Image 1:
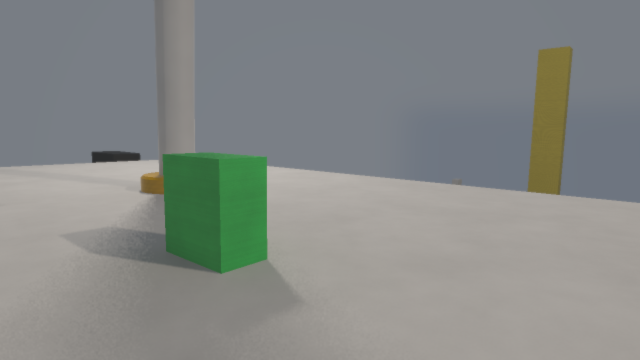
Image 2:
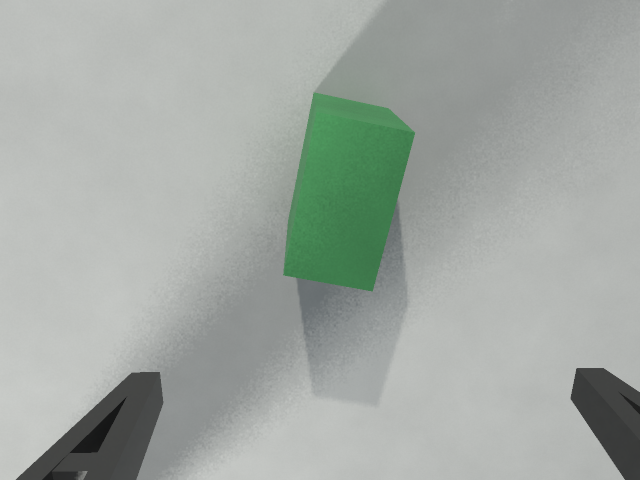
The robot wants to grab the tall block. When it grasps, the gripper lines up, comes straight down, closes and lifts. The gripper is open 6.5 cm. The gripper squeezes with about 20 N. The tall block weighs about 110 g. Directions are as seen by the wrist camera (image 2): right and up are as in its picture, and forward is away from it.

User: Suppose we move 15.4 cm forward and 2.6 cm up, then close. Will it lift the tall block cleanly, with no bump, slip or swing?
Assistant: Yes.

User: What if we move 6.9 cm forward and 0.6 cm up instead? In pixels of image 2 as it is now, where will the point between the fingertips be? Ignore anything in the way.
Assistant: [347, 301]

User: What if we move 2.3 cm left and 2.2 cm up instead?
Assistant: [226, 246]

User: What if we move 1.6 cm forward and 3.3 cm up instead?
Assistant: [361, 188]
